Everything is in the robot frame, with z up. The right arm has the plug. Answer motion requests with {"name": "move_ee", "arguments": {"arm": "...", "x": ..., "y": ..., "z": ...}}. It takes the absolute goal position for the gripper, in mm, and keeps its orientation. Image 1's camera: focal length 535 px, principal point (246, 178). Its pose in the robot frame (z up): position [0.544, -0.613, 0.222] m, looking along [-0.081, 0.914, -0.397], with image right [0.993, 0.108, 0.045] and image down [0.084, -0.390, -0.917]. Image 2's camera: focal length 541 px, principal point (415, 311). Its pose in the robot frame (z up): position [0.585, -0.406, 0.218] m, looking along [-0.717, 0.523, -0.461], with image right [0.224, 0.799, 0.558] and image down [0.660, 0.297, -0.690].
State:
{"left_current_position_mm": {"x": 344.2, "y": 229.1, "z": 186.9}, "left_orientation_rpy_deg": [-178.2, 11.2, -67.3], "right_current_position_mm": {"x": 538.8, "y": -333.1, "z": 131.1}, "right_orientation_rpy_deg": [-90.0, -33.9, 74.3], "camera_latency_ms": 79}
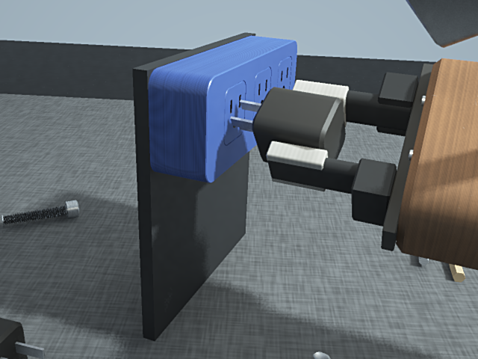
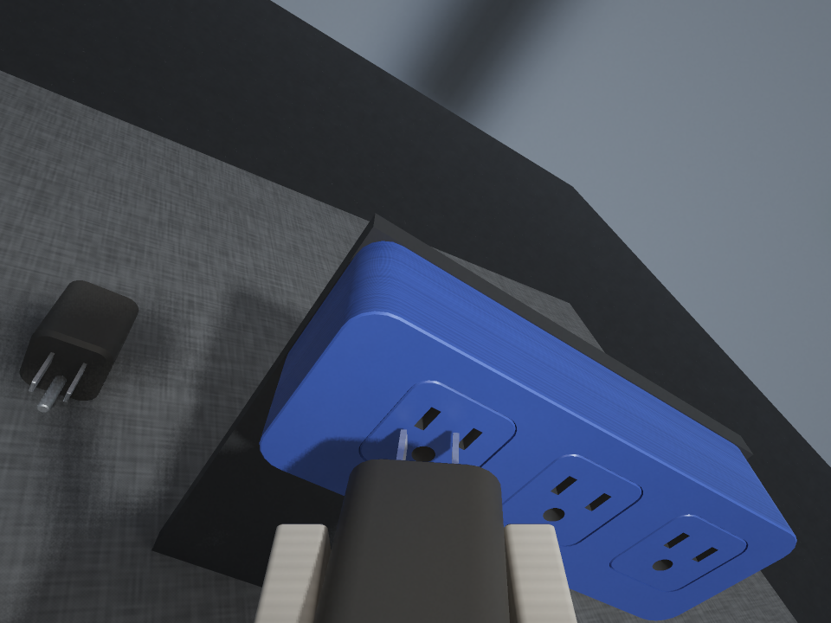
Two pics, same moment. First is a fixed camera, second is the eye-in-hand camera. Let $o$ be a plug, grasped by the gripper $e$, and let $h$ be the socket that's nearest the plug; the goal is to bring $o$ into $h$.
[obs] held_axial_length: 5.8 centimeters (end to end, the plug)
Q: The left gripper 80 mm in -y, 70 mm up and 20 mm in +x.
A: {"name": "move_ee", "arguments": {"arm": "left", "x": 364.2, "y": 149.1, "z": 256.9}}
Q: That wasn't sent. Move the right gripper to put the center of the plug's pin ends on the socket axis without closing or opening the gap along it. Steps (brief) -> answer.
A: Now at {"x": 538.8, "y": -333.1, "z": 131.1}
Move by {"x": 0.0, "y": 0.0, "z": 3.2}
x: 538.8 + 0.0 = 538.8
y: -333.1 + 0.0 = -333.1
z: 131.1 + 3.2 = 134.3
Final answer: {"name": "move_ee", "arguments": {"arm": "right", "x": 538.8, "y": -333.1, "z": 134.3}}
